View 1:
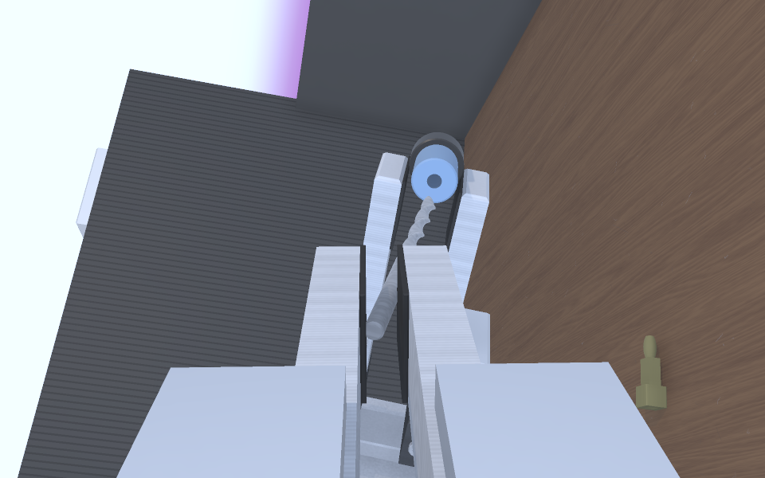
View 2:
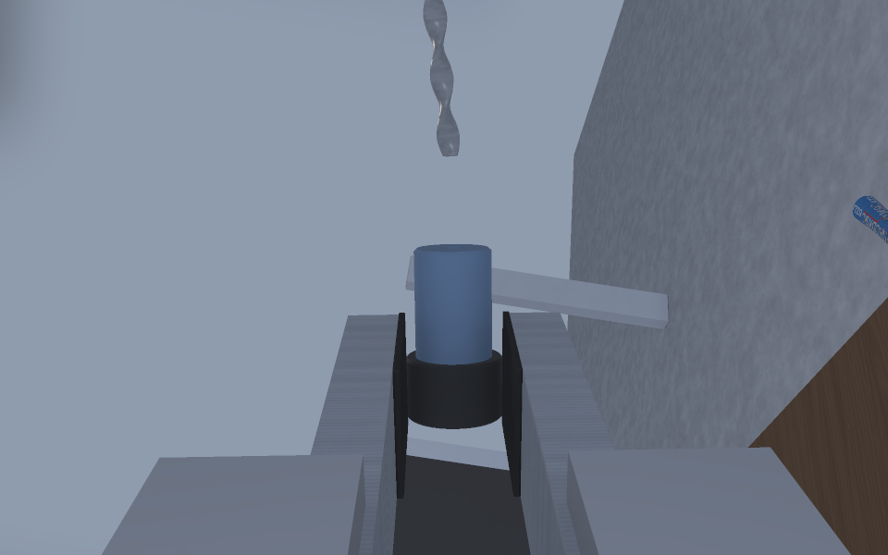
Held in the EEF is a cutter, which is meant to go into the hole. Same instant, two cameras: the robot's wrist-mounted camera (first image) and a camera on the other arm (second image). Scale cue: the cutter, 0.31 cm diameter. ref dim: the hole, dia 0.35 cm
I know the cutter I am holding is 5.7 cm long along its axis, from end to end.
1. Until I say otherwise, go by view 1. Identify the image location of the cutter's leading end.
(430, 202)
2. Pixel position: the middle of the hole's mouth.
(434, 181)
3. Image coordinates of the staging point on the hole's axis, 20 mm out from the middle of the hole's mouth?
(431, 205)
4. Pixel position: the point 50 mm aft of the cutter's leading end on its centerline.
(383, 309)
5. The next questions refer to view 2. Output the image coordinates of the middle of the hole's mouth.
(452, 247)
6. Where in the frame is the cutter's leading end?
(450, 155)
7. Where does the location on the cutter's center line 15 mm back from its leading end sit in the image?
(437, 41)
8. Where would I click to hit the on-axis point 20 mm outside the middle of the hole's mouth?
(450, 101)
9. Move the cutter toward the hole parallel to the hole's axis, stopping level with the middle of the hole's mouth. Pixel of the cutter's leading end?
(451, 249)
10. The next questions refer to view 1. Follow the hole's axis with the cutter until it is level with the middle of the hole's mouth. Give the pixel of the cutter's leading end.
(432, 187)
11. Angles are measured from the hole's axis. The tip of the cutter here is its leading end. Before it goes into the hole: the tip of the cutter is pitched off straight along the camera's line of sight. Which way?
Toward the lens
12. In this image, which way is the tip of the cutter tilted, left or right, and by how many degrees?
Right, 6 degrees
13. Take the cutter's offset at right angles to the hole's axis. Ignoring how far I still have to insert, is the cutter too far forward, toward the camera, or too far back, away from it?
It's too far back.
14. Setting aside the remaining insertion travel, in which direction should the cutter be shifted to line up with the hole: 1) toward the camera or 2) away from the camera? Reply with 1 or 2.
1
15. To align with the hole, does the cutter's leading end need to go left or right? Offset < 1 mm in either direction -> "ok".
ok
